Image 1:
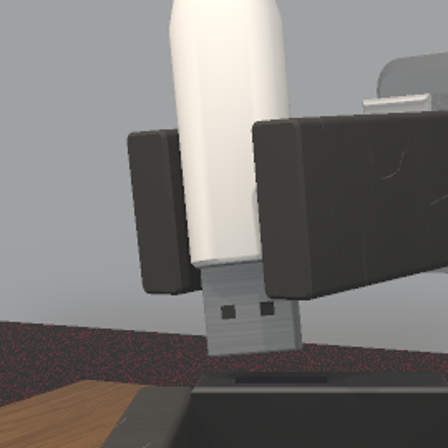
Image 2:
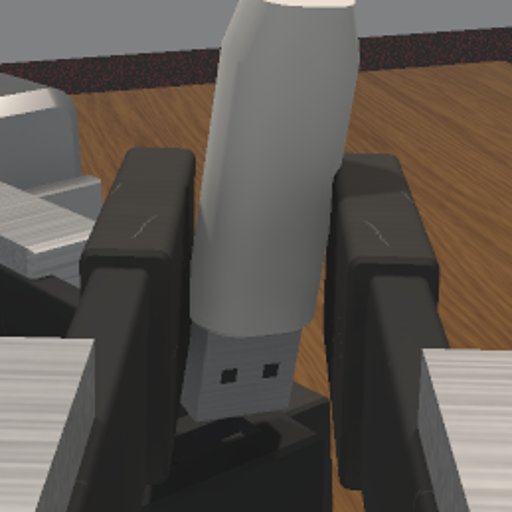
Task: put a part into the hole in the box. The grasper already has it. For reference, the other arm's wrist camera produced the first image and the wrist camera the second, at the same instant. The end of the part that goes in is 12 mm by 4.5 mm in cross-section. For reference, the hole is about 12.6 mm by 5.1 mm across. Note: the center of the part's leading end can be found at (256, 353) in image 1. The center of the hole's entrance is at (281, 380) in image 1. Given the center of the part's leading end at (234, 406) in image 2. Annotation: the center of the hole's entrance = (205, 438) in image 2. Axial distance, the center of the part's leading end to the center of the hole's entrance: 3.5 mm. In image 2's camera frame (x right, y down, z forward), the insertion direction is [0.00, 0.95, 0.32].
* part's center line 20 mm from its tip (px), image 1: (242, 202)
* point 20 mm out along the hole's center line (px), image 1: (280, 227)
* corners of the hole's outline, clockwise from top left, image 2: (147, 447), (235, 412), (262, 430), (173, 466)
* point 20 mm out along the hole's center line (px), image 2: (204, 279)
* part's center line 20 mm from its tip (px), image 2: (259, 250)
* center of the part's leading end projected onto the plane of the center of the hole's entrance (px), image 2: (234, 432)
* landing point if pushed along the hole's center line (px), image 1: (256, 378)

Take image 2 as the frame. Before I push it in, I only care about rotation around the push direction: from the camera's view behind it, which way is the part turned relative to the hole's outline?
Clockwise

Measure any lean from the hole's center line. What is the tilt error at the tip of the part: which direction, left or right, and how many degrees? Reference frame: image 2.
Left, 8°

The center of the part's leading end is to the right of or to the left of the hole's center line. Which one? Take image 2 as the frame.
right

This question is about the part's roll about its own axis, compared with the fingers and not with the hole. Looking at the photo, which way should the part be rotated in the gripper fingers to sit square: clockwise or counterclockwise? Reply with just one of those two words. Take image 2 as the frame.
clockwise

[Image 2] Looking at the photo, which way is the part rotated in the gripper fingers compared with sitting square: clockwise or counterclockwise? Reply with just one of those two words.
counterclockwise

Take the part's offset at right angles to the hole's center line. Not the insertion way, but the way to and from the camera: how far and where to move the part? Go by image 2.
1.2 mm closer to the camera

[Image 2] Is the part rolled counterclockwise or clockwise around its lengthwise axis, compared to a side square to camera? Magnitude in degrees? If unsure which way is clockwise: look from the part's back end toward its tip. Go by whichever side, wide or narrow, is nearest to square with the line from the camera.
31 deg counterclockwise

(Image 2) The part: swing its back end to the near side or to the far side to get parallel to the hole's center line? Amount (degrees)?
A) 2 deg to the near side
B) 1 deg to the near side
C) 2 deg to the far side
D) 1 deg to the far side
C

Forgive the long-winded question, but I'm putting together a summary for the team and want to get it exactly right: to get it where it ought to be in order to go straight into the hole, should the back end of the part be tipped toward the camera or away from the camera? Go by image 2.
Away
